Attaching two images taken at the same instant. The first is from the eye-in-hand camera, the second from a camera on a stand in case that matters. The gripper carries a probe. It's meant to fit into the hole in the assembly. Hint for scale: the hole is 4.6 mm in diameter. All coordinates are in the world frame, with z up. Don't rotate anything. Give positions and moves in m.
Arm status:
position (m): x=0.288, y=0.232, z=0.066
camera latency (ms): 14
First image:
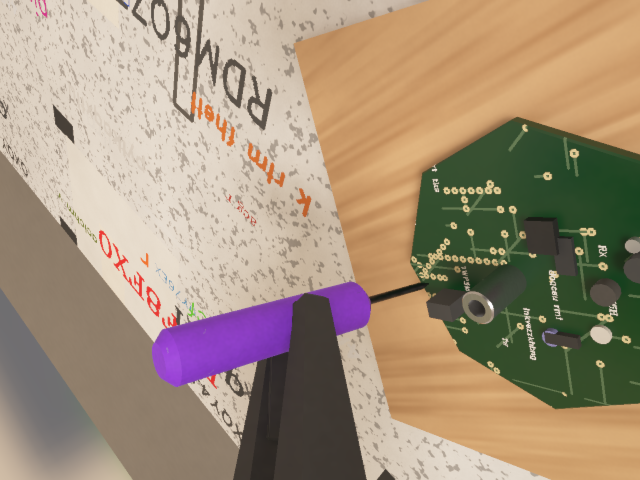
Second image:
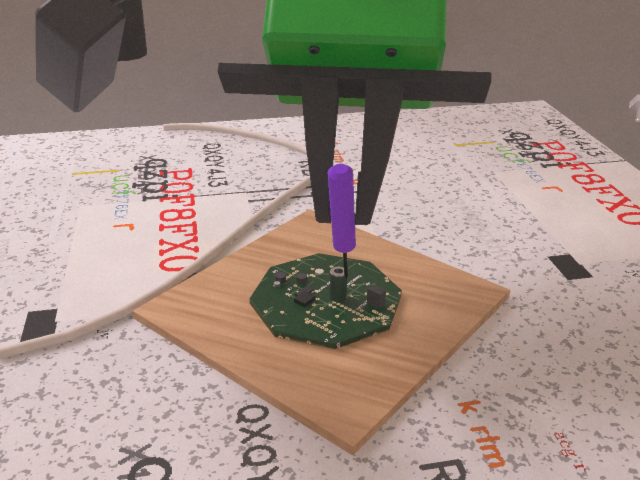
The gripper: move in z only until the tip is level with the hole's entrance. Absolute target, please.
x=0.288, y=0.232, z=0.063
